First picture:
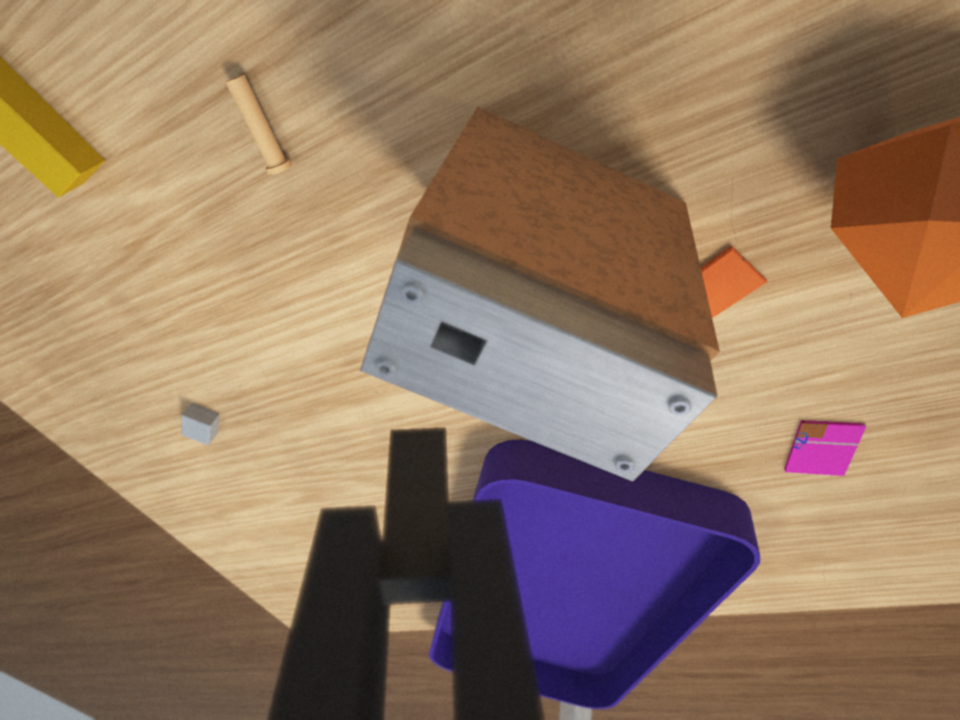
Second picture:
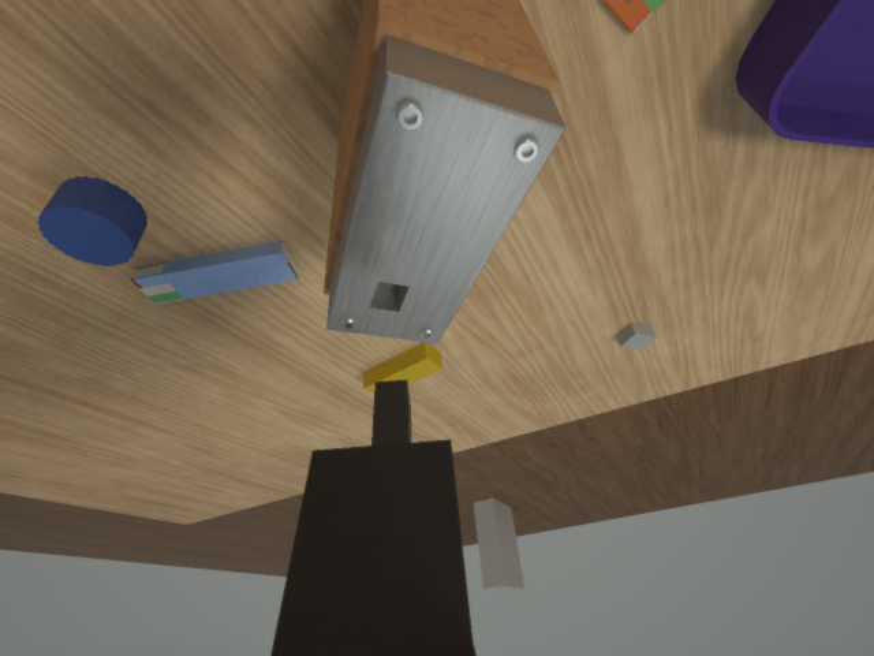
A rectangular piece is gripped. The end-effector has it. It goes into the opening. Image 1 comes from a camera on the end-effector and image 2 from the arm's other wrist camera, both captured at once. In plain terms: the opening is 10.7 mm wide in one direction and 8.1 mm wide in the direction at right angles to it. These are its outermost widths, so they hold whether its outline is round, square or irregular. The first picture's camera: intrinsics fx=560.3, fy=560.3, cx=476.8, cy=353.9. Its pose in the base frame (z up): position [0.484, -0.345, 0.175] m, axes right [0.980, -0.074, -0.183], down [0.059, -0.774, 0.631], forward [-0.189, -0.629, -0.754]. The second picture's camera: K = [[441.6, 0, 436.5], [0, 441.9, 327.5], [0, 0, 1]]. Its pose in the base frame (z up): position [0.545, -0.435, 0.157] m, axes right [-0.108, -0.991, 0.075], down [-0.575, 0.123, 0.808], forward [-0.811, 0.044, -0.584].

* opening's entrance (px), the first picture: x=458, y=343
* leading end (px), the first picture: x=419, y=442
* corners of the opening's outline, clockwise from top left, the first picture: x=441, y=320, x=487, y=340, x=474, y=365, x=429, y=347
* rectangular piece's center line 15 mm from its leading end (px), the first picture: x=418, y=514
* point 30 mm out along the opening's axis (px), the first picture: x=422, y=449
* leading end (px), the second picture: x=393, y=395
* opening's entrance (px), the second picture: x=389, y=297
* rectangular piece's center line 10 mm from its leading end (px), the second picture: x=393, y=431
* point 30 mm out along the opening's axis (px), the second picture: x=390, y=401
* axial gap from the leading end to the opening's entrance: 27.9 mm
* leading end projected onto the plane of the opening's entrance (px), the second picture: x=391, y=299
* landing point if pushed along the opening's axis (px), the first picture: x=453, y=345

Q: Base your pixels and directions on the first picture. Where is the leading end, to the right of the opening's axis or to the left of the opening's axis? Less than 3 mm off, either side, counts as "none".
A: none

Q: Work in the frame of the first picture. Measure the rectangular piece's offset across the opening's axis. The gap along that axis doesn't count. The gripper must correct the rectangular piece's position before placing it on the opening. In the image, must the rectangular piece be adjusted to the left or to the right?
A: To the right

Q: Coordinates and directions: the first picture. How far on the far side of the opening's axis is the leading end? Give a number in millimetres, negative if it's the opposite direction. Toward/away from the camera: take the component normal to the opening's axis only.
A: 0.8

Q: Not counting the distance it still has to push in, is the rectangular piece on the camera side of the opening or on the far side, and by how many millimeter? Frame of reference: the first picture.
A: On the far side, 0.8 mm.

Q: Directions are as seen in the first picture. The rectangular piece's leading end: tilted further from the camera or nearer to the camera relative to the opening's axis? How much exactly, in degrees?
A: 4 deg further

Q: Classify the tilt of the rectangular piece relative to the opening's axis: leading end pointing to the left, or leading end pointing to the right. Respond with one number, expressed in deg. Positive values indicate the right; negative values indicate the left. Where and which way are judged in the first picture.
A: -14

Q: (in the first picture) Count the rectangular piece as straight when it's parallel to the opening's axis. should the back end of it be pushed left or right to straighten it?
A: left

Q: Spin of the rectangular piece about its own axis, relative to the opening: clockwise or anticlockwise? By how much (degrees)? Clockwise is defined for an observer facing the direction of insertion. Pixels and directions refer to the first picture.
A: 20 deg anticlockwise

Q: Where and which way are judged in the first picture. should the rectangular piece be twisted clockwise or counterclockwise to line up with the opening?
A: clockwise
